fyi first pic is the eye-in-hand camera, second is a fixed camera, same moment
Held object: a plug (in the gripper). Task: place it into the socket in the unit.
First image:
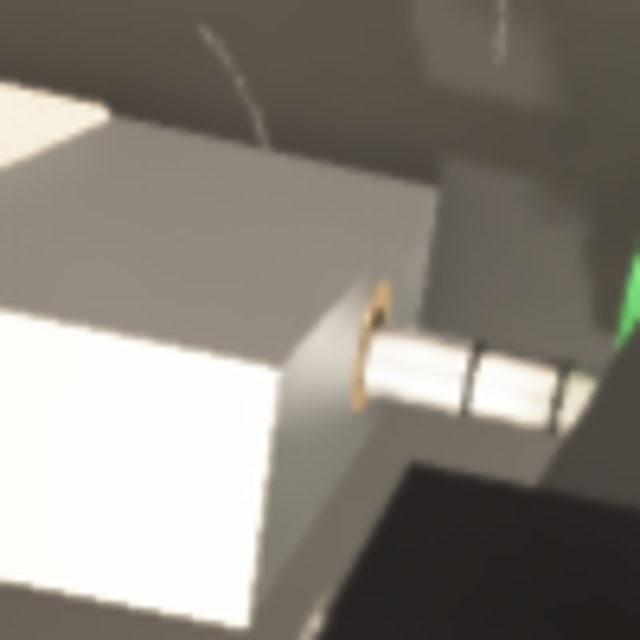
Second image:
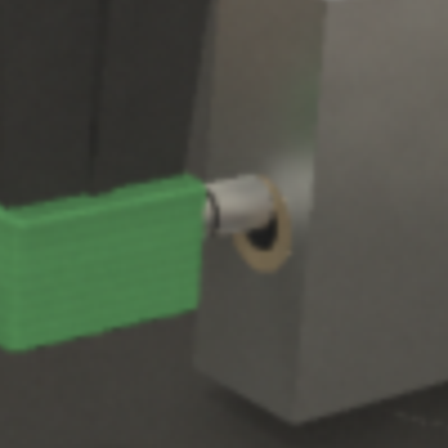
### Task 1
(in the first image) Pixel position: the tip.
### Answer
(364,355)

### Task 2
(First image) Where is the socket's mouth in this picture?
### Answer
(371,345)

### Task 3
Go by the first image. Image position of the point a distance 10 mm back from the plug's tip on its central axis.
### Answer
(480,380)

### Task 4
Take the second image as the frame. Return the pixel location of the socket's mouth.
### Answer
(260,223)

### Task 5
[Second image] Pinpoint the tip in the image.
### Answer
(261,200)

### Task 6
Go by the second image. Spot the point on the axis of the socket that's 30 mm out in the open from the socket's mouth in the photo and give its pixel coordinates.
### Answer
(56,266)

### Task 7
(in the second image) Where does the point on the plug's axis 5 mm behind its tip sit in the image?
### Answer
(229,206)

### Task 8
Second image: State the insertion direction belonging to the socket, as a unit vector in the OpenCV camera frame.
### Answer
[0.77, -0.08, 0.63]

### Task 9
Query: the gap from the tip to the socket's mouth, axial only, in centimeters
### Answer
0.01

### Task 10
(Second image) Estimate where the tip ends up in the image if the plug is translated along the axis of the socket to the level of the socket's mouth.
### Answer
(262,200)

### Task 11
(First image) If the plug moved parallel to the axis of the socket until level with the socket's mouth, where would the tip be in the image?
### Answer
(362,355)

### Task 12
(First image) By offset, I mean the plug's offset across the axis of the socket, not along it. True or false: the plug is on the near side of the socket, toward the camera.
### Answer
True

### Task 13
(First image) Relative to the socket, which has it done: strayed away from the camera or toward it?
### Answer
toward

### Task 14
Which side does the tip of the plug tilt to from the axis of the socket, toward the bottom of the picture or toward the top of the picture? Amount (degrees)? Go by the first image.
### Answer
0.0°

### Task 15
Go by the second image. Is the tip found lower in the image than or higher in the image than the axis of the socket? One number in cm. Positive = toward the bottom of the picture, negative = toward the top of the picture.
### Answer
-0.27
